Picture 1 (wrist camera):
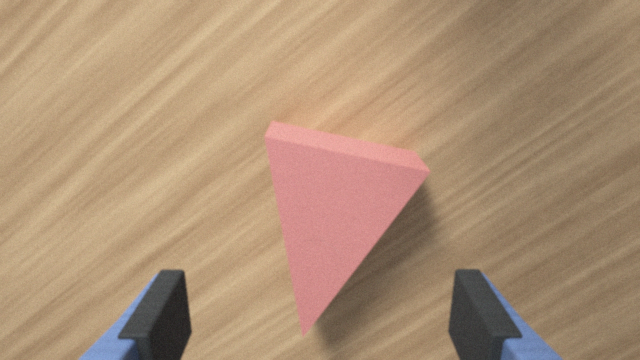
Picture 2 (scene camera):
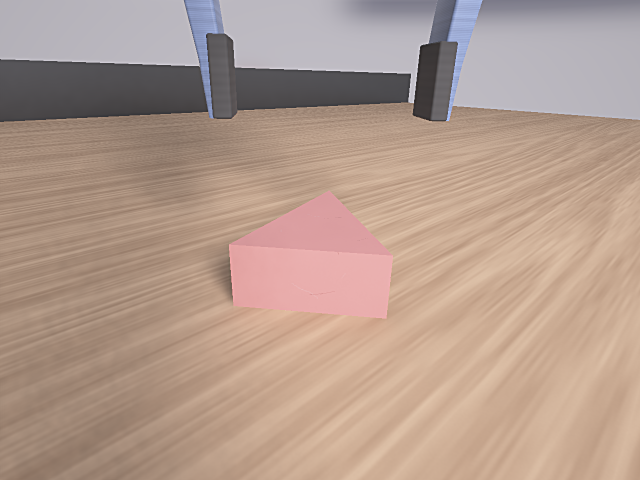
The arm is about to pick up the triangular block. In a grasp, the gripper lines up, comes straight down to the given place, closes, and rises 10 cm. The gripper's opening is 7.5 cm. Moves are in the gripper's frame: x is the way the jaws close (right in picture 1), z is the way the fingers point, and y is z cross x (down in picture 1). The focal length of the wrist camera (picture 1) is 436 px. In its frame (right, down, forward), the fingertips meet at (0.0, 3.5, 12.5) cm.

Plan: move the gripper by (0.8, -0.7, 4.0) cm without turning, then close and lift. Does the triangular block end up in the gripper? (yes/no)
no

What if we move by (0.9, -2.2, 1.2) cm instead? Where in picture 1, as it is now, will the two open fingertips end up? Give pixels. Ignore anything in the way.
(221, 215) and (475, 214)

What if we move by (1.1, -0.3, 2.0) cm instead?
(240, 258) and (468, 257)

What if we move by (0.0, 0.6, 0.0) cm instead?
(191, 319) and (448, 318)

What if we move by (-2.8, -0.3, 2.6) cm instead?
(128, 250) and (347, 249)
